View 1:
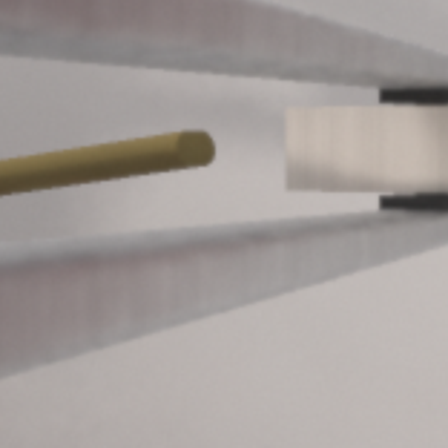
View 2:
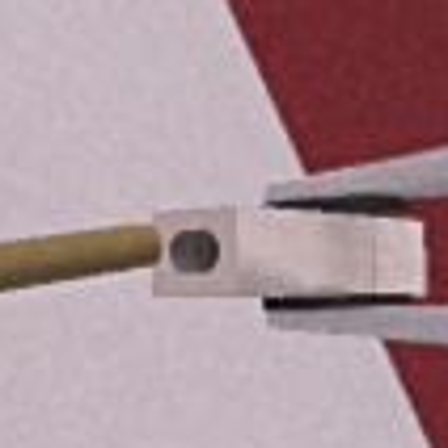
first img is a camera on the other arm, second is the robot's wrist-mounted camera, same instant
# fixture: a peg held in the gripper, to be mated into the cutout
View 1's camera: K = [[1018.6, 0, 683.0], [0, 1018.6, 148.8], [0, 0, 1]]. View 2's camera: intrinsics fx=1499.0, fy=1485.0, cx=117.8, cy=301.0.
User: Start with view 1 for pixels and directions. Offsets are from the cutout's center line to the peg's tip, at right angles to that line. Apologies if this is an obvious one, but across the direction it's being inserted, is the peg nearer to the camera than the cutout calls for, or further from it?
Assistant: nearer
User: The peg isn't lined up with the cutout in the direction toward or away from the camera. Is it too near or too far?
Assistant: Too near
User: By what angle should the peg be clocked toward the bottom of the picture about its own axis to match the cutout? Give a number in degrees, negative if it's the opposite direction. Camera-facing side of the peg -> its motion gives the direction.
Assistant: -1
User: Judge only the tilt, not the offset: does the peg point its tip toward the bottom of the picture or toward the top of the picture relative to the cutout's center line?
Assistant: up
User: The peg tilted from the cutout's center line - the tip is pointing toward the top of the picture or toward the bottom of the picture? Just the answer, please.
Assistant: up
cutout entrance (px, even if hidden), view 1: (316, 149)
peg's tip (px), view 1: (196, 148)
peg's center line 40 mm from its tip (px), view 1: (3, 177)
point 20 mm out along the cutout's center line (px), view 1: (210, 149)
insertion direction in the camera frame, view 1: [0.97, 0.00, -0.24]
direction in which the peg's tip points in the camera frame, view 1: [0.96, -0.13, -0.27]
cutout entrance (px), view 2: (193, 251)
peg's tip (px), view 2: (138, 245)
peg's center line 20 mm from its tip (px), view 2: (37, 261)
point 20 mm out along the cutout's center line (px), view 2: (107, 248)
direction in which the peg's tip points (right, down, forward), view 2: [0.64, -0.13, 0.76]
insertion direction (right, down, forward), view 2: [0.63, 0.00, 0.78]
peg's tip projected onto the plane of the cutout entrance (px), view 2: (219, 249)
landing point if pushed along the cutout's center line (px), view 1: (299, 148)
